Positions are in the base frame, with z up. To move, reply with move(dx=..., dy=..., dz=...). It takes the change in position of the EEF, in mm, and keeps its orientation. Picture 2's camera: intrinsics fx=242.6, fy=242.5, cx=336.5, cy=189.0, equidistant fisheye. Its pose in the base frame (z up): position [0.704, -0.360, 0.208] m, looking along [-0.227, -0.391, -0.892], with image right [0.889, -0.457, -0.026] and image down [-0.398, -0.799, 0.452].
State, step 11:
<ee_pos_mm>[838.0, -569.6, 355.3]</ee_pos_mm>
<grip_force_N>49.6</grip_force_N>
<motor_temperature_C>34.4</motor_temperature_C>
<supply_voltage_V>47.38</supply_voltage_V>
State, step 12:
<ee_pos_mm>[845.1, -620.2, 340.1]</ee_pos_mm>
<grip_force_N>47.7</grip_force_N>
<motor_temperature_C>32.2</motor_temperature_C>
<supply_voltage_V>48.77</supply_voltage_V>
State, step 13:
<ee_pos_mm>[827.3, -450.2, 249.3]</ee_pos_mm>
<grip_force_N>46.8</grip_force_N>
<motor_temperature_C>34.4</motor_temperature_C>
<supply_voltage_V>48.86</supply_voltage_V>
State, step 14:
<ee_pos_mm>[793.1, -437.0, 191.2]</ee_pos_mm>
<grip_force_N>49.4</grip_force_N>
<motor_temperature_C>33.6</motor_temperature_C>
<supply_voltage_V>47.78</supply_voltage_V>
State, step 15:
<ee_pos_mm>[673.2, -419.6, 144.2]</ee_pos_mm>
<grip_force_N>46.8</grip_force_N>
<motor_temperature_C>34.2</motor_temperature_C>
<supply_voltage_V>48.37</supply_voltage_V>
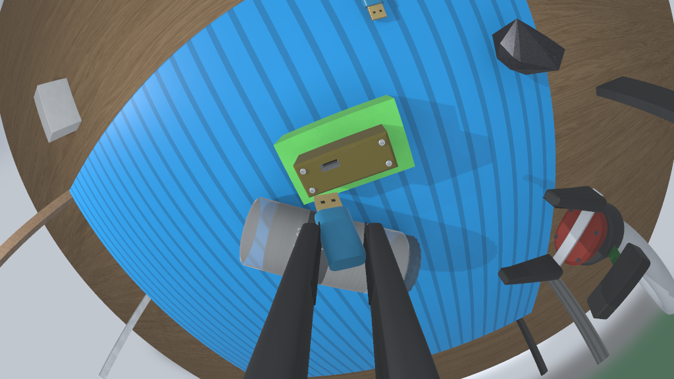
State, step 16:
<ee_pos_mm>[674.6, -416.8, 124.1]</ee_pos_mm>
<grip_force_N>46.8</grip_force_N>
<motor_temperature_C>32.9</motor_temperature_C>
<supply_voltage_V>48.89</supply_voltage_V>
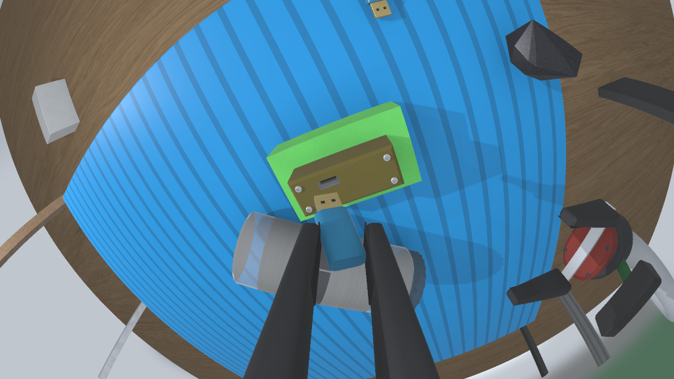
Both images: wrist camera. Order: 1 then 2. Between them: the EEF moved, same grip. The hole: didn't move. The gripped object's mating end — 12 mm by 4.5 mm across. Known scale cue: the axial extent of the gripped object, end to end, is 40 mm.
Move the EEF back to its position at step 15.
move(dx=-1.4, dy=-2.8, dz=20.1)
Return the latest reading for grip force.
46.8 N
